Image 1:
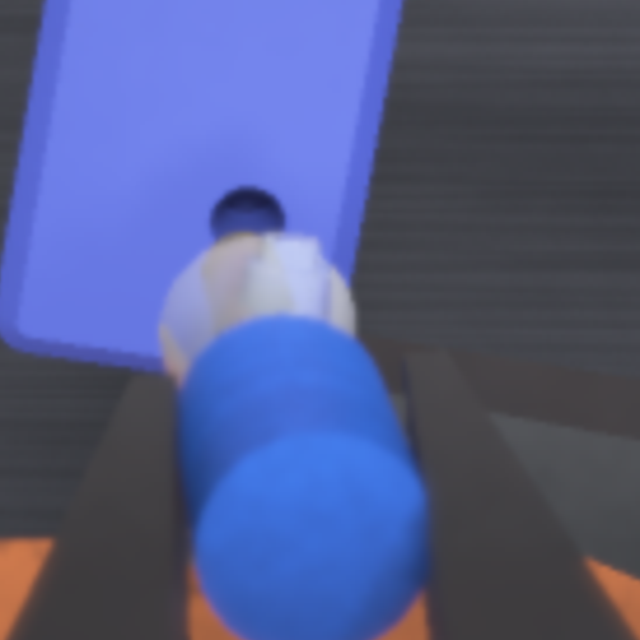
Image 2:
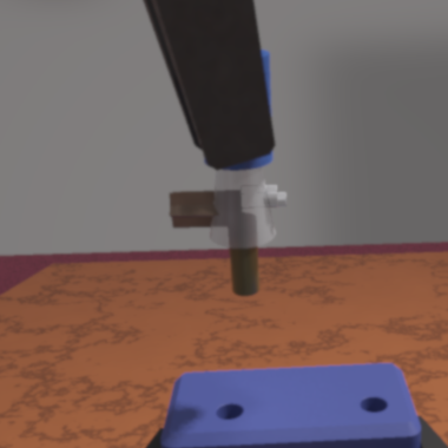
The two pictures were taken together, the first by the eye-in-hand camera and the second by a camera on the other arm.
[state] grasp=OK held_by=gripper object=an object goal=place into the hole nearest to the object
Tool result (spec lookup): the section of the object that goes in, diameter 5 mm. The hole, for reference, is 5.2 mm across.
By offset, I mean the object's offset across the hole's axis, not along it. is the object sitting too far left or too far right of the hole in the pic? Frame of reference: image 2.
too far right

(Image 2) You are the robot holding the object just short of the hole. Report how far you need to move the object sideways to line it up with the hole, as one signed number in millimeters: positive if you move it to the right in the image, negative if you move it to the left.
-4.8 mm

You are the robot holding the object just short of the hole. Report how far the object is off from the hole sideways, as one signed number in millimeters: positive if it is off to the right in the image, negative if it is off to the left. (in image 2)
+4.8 mm

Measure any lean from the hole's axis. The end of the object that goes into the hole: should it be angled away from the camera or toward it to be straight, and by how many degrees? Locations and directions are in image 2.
Toward the camera, 4°

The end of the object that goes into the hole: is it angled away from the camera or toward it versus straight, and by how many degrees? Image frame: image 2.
Away from the camera, 4°

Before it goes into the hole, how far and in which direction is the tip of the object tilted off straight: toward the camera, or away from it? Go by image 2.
4° away from the camera

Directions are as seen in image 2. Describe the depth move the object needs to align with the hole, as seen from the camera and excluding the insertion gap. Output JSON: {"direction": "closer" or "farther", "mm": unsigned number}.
{"direction": "closer", "mm": 1.0}

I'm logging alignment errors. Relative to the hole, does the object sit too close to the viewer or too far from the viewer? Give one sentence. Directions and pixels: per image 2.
It sits too far from the viewer.

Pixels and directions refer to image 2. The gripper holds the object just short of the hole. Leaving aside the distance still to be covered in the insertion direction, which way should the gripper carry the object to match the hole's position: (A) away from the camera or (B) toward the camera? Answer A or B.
B
